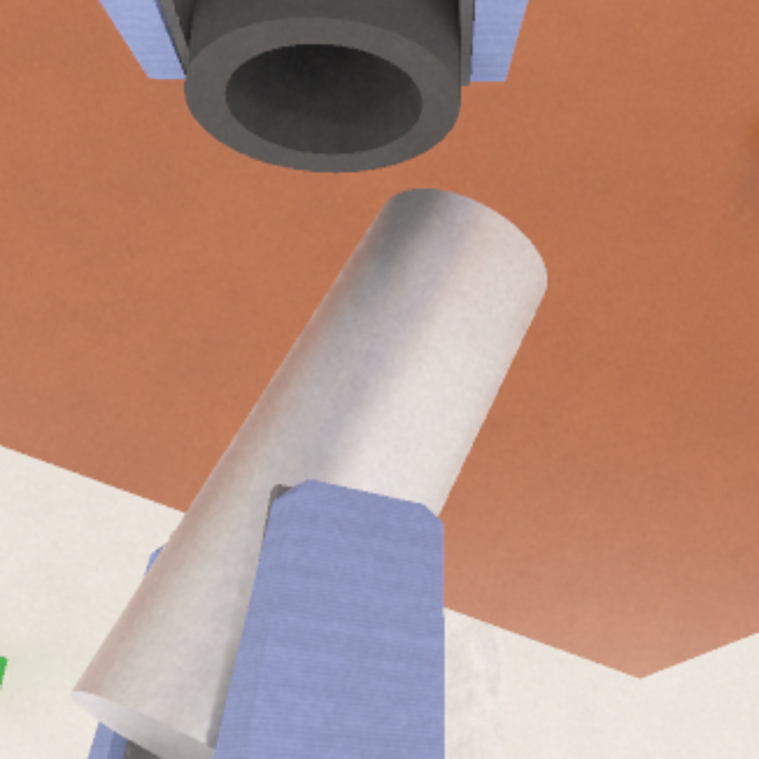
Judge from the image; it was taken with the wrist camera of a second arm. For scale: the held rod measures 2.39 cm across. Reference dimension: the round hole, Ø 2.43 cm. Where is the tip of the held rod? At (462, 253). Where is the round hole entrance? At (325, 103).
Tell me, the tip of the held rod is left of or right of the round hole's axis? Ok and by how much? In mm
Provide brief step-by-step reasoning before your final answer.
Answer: Tip at (462, 253), round hole at (325, 103)
Gap along the axis ≈ 15.1 mm
Pushed straight in, it lands at (460, 155)
Its miss has a component of 135.2 px right
Scale that way ≈ 7.68 px/mm
Offset = 135.2 / 7.68 = 17.6 mm
=> right, 17.6 mm
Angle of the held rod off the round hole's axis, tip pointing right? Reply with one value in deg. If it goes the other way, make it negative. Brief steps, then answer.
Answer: Tip at (462, 253)
50 mm back along its center line: (259, 617)
If it were straight, that would be at (470, 671)
The difference has a component of 211.4 px left
At about 9.74 px/mm, that's 211.4 / 9.74 = 21.7 mm
Its back end leans asin(21.7 / 50) = 26° that way, so its tip points right
=> 26
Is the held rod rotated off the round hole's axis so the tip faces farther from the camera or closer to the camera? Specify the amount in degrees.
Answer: farther, 8 degrees
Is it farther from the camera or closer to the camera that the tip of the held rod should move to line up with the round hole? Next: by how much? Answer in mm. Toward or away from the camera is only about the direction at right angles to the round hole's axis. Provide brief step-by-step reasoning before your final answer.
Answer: Tip at (462, 253), round hole at (325, 103)
Gap along the axis ≈ 15.1 mm
Pushed straight in, it lands at (460, 155)
Its miss has a component of 49.3 px farther from the camera
Scale that way ≈ 4.17 px/mm
Offset = 49.3 / 4.17 = 11.8 mm
=> closer, 11.8 mm
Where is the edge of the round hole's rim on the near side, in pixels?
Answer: (320, 43)
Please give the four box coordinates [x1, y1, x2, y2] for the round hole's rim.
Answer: [225, 44, 421, 153]
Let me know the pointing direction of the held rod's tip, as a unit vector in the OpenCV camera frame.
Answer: [0.36, -0.70, 0.62]
